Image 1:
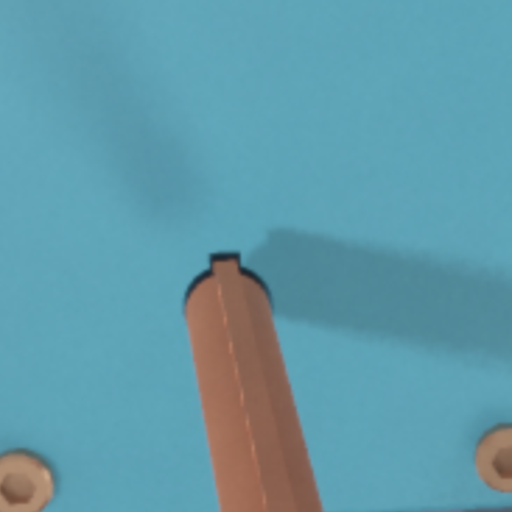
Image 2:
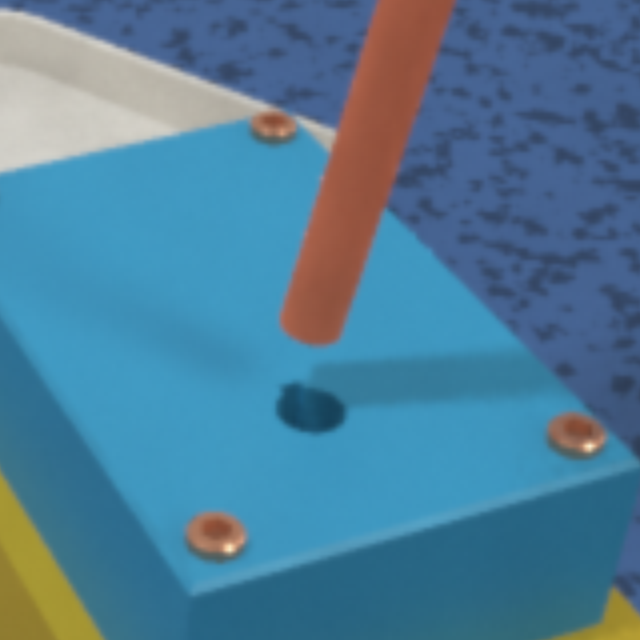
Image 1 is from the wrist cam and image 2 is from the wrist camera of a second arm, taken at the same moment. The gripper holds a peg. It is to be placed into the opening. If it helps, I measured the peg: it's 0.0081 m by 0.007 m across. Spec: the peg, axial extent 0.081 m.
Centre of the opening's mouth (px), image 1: (228, 307)
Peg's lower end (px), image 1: (227, 310)
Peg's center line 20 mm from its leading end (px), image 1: (250, 418)
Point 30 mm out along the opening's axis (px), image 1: (214, 439)
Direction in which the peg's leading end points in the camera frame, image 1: [-0.12, -0.34, 0.93]
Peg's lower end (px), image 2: (309, 327)
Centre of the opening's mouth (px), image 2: (310, 410)
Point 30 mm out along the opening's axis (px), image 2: (341, 184)
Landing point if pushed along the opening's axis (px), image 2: (301, 393)
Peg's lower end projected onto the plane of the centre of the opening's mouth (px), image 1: (231, 274)
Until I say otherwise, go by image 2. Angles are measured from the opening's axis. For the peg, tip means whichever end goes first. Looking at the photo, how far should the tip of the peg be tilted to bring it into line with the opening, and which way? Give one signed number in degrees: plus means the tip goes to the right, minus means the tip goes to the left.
8°
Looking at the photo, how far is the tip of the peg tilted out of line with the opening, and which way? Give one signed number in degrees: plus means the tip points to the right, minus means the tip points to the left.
-8°
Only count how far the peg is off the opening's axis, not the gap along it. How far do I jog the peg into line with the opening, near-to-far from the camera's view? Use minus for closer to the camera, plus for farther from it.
-2.8 mm
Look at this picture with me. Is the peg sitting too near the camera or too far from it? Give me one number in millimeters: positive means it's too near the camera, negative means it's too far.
-2.8 mm
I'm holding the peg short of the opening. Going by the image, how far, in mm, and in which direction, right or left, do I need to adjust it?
1.3 mm, right
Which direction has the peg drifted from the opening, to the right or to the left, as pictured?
It has drifted to the left.
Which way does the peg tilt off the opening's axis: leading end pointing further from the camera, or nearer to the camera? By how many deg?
0 deg
